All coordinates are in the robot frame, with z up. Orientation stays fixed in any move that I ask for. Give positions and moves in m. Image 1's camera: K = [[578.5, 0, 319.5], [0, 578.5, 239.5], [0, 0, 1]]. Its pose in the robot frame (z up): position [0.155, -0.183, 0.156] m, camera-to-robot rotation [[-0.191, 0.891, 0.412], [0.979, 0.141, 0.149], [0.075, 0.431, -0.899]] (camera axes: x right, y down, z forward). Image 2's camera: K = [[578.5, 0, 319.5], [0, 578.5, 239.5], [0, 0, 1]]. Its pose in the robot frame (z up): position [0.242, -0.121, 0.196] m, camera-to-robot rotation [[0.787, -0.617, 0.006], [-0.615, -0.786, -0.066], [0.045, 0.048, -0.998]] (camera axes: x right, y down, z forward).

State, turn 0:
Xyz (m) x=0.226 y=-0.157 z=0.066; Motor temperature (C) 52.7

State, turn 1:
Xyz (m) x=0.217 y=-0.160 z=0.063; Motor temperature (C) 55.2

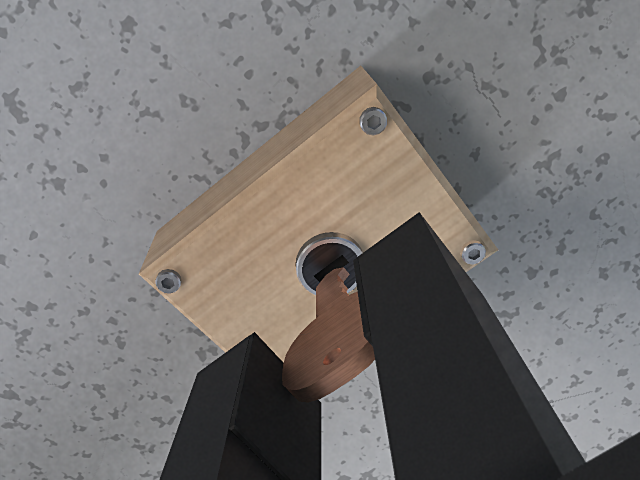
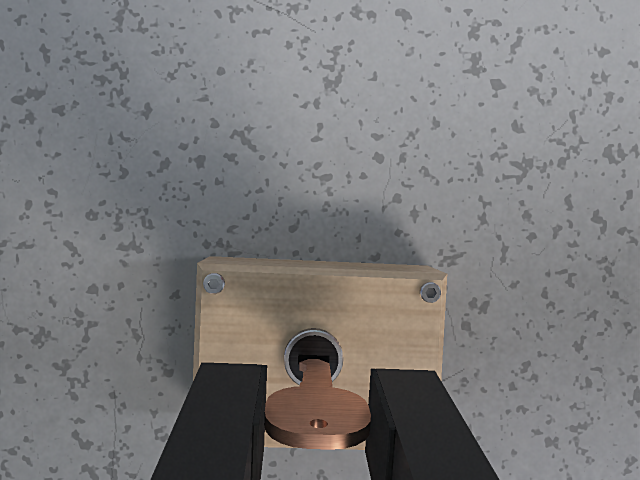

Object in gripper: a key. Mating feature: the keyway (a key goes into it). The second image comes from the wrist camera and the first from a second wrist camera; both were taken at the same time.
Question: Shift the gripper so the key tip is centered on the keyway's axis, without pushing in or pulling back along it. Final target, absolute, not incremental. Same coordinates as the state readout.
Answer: x=0.217 y=-0.160 z=0.063
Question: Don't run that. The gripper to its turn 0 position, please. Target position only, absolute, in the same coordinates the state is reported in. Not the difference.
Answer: x=0.226 y=-0.157 z=0.066
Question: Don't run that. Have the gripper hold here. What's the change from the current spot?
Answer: x=0.000 y=0.000 z=0.000
